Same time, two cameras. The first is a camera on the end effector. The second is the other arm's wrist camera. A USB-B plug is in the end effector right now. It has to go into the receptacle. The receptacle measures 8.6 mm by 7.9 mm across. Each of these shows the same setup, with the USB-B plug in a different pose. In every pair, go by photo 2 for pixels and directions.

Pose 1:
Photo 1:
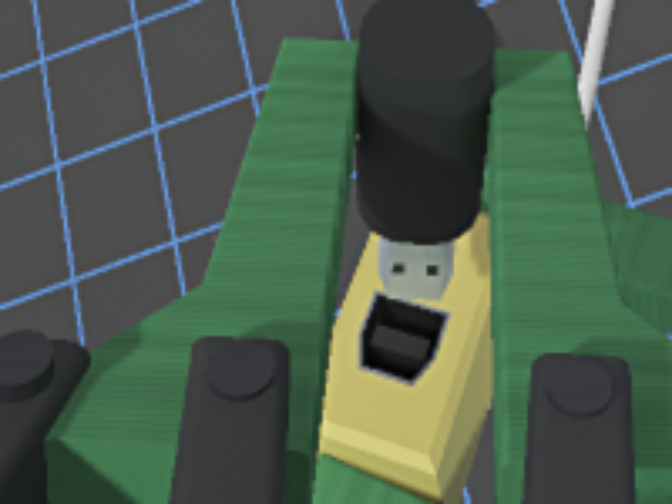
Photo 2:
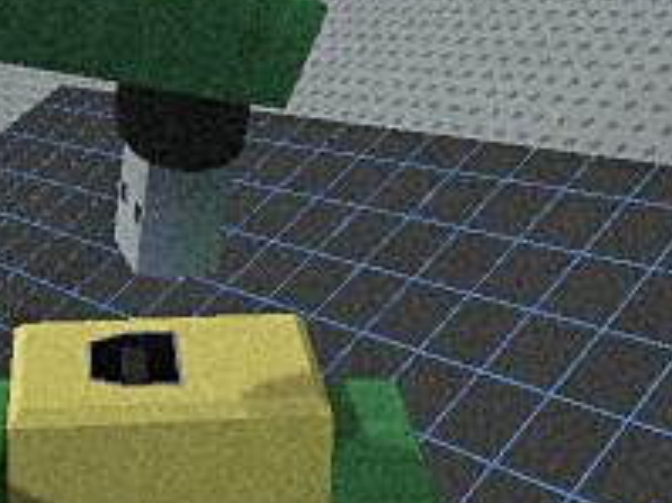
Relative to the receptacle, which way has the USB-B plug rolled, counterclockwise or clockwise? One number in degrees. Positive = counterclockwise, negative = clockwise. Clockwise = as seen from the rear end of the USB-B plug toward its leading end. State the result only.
18

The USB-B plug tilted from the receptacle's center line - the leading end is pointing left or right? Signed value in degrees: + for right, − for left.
-6

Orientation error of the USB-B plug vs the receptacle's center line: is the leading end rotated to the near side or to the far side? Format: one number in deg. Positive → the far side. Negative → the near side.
7

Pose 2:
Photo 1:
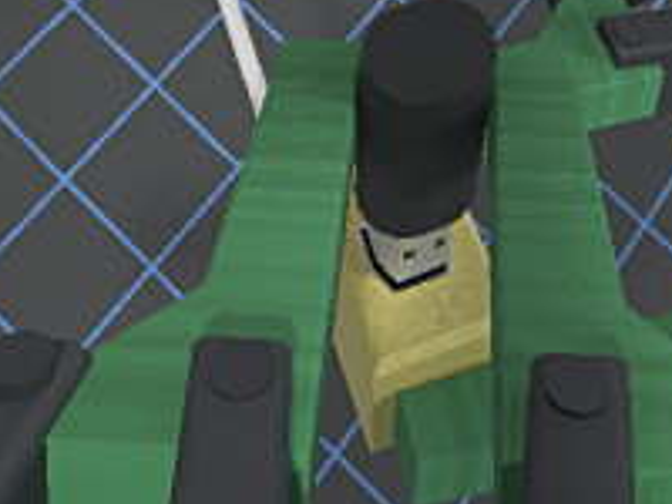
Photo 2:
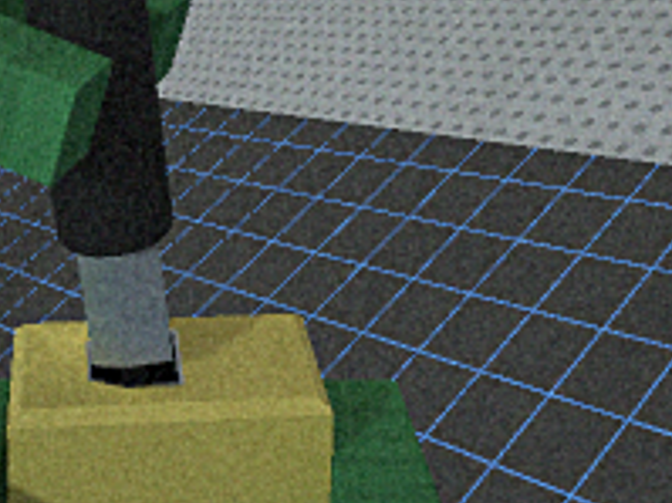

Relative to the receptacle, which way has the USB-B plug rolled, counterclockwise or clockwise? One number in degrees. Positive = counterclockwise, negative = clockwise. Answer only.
1

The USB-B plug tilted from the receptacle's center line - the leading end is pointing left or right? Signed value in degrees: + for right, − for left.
7

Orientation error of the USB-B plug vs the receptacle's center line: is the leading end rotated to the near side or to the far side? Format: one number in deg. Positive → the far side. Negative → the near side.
-1

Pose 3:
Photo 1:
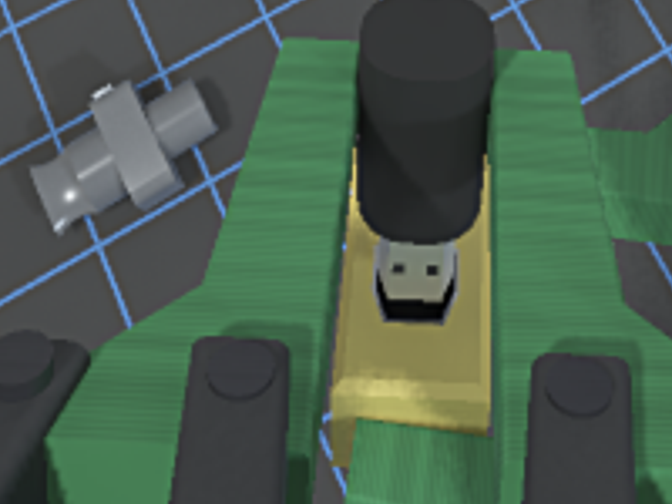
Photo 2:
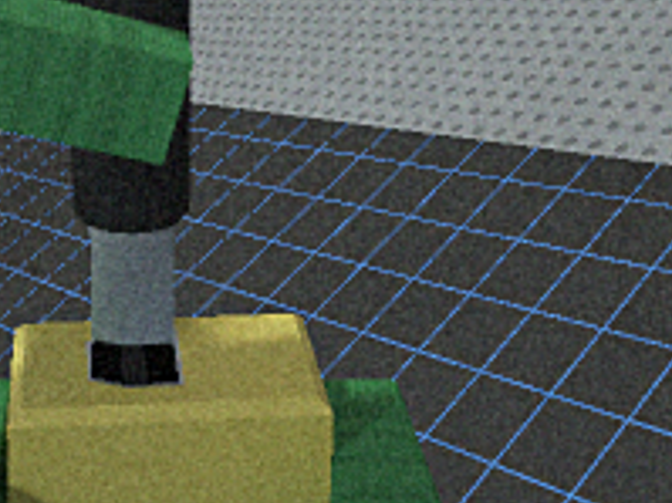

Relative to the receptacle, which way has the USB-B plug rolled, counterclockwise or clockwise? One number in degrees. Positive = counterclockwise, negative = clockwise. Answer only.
0

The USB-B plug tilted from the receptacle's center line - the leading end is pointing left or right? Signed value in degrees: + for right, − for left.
0

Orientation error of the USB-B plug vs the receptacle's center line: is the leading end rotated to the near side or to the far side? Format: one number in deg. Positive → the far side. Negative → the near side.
0

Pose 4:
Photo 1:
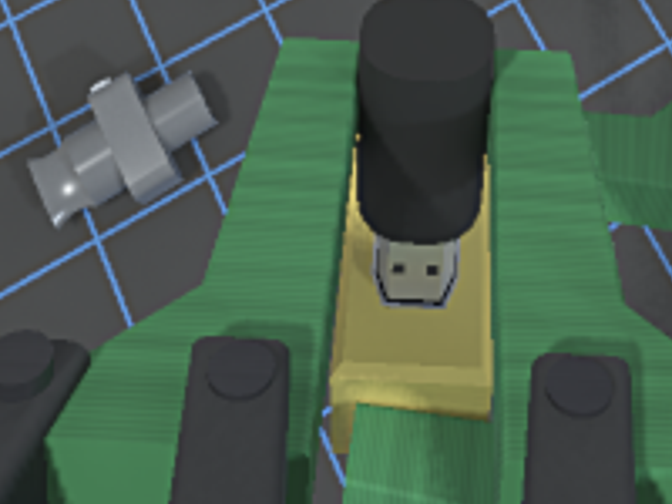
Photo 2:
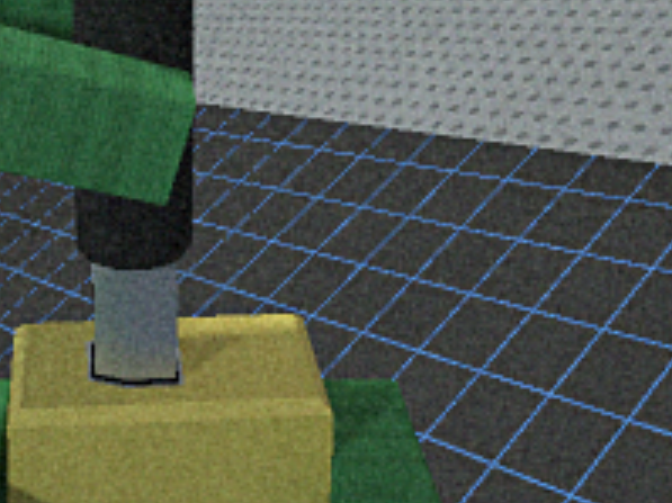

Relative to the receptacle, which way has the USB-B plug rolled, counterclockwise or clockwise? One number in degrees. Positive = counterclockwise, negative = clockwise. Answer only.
0

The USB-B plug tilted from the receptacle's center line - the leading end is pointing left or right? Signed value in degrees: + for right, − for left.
0

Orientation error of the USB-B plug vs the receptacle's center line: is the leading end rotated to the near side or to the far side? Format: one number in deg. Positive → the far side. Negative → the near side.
0

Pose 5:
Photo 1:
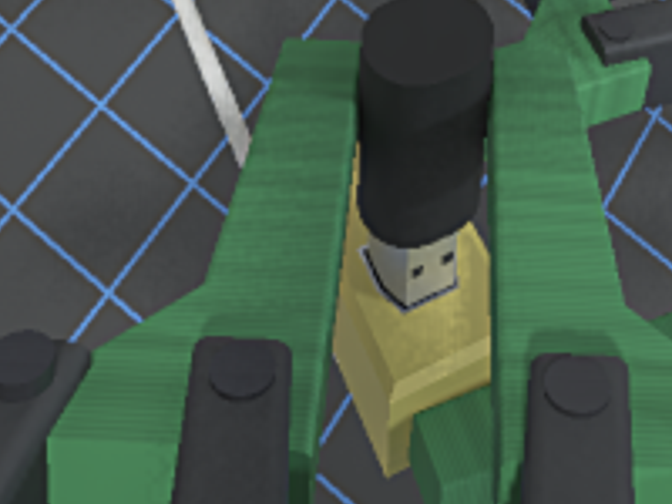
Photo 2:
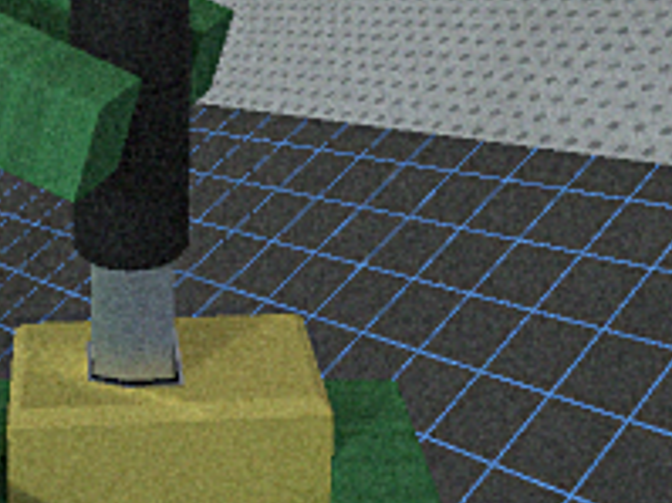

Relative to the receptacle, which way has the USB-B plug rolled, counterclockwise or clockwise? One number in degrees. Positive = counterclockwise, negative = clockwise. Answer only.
0

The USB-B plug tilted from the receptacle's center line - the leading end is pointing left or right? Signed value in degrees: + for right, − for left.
0

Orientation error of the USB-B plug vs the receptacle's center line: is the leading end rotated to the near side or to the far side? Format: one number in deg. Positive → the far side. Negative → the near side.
0

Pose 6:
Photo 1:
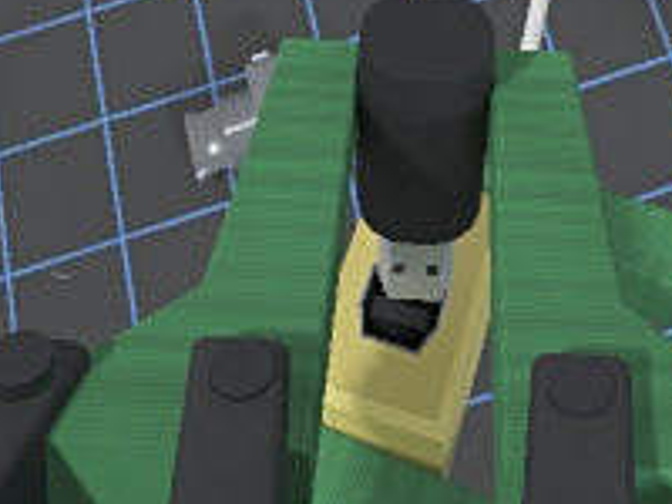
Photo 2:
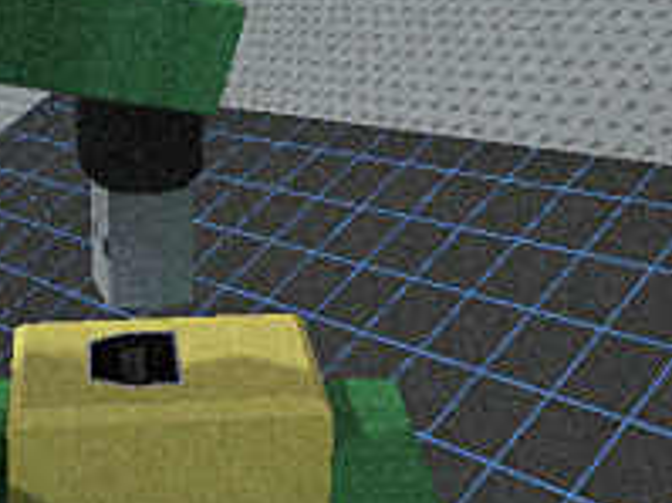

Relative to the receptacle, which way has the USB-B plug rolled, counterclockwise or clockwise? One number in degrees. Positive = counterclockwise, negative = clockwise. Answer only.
14

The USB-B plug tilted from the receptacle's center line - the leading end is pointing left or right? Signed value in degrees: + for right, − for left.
0

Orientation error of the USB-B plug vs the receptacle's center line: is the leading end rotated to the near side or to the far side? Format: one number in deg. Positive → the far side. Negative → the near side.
0
